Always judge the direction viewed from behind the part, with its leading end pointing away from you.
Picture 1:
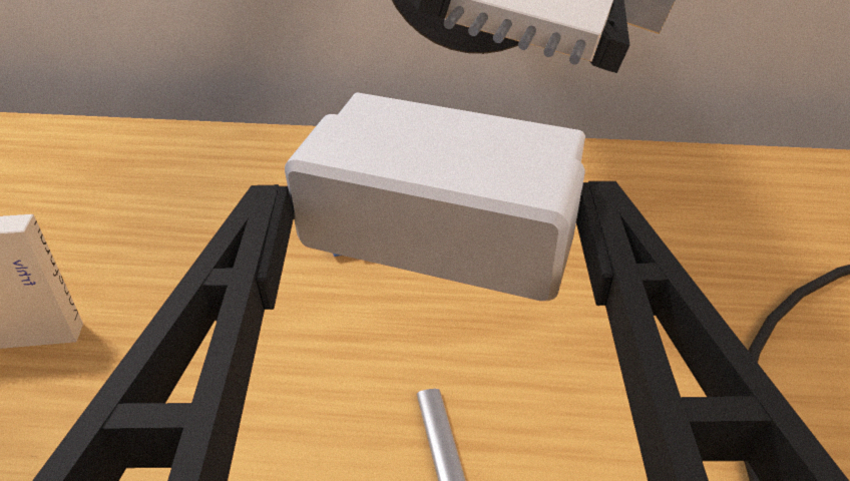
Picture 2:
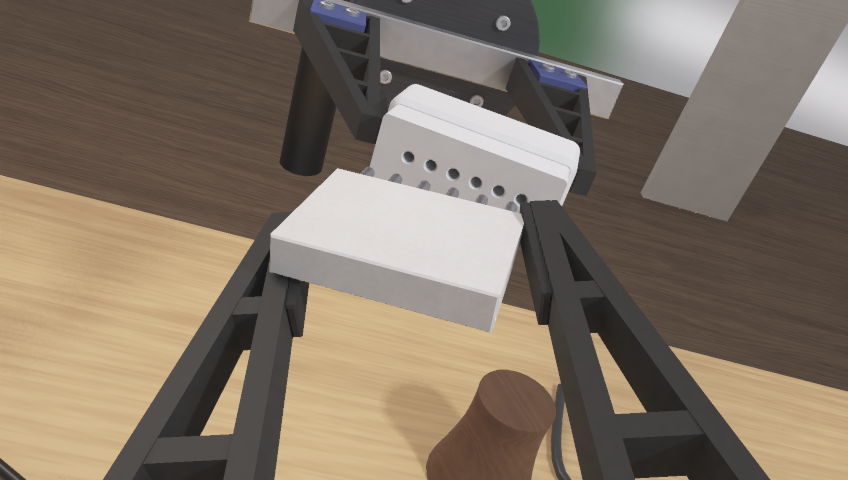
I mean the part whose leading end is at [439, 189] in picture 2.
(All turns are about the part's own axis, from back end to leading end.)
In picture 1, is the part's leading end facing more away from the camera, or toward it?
toward
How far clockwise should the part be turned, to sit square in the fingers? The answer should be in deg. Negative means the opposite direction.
-10
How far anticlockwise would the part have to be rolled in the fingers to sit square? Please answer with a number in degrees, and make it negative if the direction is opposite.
10
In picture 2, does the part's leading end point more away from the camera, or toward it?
away
